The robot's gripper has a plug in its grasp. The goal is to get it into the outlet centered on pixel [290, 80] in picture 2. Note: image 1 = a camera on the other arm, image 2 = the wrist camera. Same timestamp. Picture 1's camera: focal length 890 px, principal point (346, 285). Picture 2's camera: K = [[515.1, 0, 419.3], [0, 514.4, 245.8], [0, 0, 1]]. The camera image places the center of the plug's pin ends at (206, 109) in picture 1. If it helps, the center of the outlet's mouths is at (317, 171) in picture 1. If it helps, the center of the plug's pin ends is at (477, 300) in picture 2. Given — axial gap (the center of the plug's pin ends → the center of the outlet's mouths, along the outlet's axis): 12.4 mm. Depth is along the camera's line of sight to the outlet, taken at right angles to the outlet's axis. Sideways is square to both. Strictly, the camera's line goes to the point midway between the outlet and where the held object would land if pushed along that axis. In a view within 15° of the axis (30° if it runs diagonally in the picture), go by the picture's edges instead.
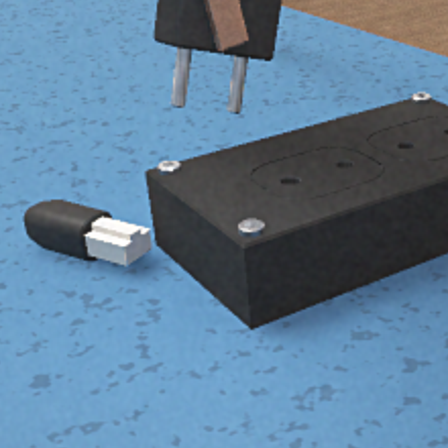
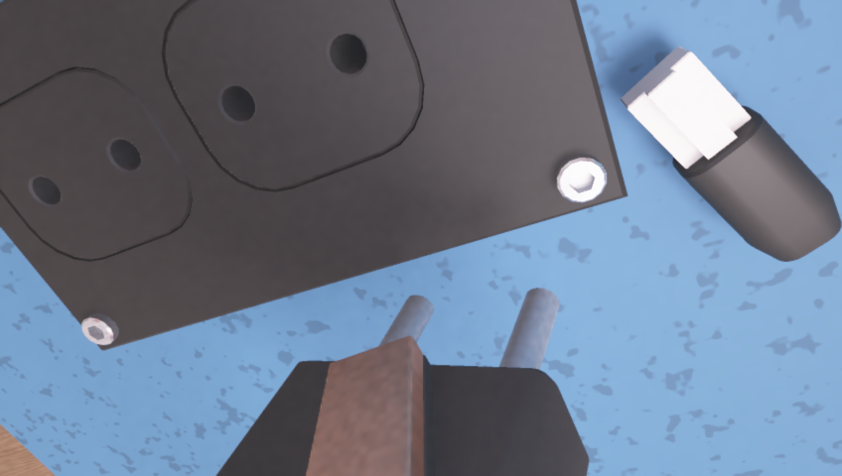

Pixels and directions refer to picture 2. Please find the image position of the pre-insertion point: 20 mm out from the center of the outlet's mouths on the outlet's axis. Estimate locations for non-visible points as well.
(221, 115)

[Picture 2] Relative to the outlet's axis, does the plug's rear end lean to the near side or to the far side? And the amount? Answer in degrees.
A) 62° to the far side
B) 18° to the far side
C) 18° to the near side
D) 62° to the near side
B

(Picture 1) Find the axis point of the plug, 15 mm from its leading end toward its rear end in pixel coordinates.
(212, 59)

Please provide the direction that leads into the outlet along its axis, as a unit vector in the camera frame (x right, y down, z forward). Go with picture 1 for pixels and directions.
[0.02, 0.85, 0.52]

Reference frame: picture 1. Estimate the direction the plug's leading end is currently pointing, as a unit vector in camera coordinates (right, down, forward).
[-0.18, 0.95, 0.27]

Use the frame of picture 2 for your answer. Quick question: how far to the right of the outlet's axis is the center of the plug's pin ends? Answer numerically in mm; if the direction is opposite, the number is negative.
38.3

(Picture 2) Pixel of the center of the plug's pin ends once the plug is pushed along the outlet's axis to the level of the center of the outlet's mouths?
(482, 257)

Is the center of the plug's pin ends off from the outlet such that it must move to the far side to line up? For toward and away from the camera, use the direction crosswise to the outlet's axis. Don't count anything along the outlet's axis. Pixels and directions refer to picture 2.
No

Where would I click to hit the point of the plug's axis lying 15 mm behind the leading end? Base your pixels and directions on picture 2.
(437, 386)

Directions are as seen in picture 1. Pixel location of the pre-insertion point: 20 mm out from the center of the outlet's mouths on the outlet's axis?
(314, 105)

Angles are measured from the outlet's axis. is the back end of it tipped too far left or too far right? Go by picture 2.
left

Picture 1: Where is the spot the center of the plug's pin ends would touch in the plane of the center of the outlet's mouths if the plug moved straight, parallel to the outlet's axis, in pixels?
(210, 147)

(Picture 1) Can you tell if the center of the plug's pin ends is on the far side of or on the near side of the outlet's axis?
Far side
